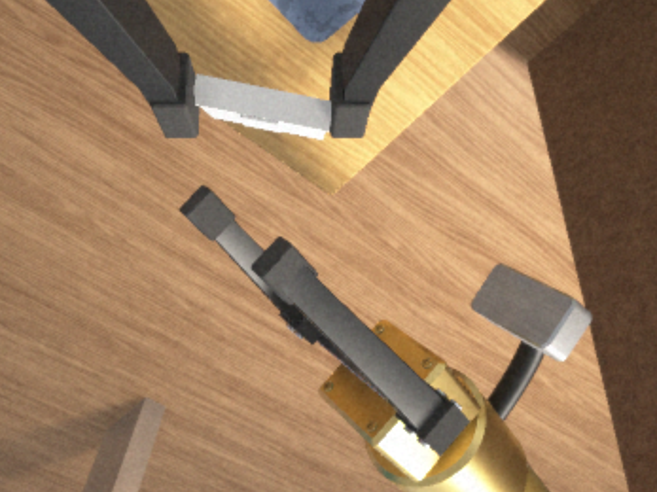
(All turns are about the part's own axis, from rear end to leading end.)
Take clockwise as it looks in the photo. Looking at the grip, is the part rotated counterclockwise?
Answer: no
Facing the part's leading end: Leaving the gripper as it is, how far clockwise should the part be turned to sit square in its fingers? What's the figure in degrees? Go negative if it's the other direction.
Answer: 11.3
